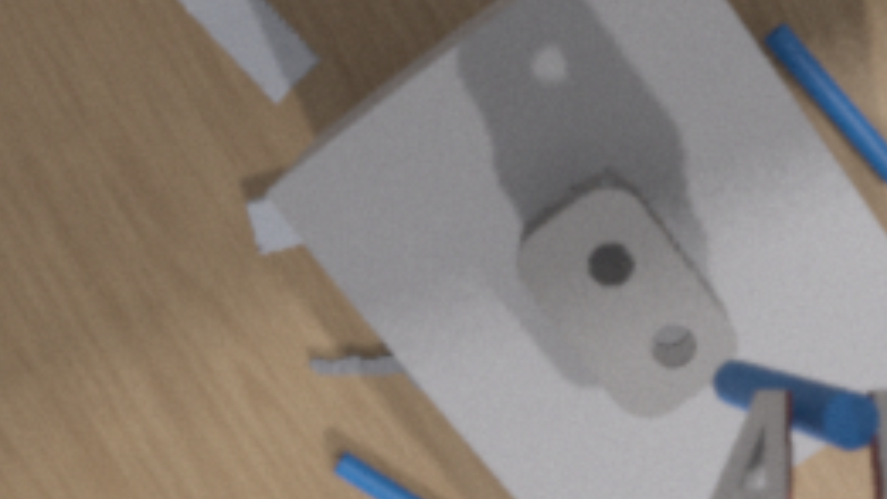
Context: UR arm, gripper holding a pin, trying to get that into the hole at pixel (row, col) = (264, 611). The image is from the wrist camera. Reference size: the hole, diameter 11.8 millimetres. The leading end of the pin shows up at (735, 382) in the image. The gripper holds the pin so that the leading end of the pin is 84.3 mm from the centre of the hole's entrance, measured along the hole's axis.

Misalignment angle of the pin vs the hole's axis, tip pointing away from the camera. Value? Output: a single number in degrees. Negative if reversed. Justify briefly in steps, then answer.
Tip at (735, 382)
50 mm back along its center line: (819, 410)
If it were straight, that would be at (773, 492)
The difference has a component of 62.3 px towards the camera
At about 5.71 px/mm, that's 62.3 / 5.71 = 10.9 mm
Its back end leans asin(10.9 / 50) = 13° that way, so its tip points away from the camera
Answer: 13
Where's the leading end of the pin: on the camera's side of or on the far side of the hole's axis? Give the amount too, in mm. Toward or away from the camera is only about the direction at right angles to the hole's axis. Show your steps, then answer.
Tip at (735, 382), hole at (611, 264)
Gap along the axis ≈ 84.3 mm
Pushed straight in, it lands at (693, 263)
Its miss has a component of 18.5 px away from the camera
Scale that way ≈ 3.86 px/mm
Offset = 18.5 / 3.86 = 4.8 mm
Answer: 4.8 mm to the far side
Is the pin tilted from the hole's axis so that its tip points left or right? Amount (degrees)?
12° left
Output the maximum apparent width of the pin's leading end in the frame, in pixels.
47
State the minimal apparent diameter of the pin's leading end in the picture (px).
45
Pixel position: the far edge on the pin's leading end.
(741, 404)
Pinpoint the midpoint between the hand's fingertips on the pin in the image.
(829, 405)
